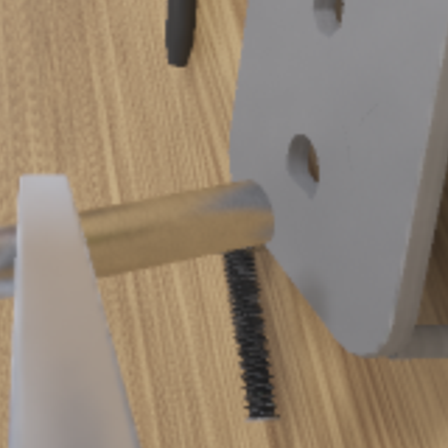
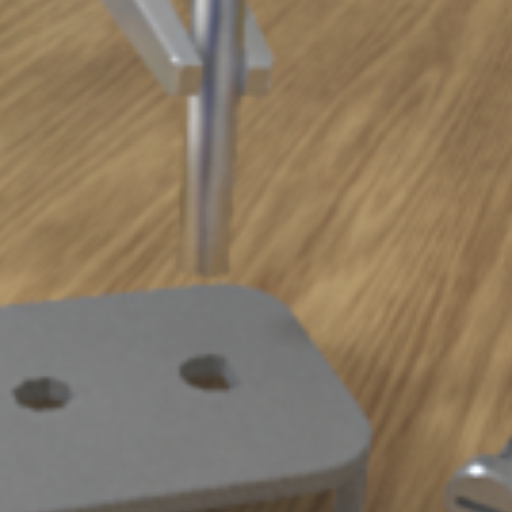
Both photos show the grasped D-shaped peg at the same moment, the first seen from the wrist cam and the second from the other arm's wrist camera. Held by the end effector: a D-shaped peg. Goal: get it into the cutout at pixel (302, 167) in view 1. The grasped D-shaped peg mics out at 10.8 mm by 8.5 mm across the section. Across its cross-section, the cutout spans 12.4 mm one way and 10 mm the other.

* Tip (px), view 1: [255, 212]
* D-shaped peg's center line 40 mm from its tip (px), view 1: [35, 256]
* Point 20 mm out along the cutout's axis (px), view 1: [199, 167]
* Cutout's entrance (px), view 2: [213, 372]
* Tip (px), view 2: [204, 268]
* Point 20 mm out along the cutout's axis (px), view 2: [219, 274]
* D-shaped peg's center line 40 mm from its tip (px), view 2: [218, 52]
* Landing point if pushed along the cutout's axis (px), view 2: [201, 336]
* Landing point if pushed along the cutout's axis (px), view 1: [334, 211]
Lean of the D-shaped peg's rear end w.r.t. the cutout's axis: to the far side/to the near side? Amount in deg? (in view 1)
Near side, 8°
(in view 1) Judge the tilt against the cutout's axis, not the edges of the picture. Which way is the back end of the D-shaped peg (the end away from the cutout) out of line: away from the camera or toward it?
Toward it
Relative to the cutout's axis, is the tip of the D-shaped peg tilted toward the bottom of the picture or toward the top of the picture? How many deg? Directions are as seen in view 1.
Up, 9°
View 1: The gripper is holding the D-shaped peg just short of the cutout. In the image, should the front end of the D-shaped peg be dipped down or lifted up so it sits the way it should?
down
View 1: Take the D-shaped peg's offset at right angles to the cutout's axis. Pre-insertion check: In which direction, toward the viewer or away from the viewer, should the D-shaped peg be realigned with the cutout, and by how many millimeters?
Away from the viewer, 10.5 mm
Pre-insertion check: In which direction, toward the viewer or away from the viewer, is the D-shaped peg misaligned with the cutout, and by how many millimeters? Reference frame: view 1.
Toward the viewer, 10.5 mm
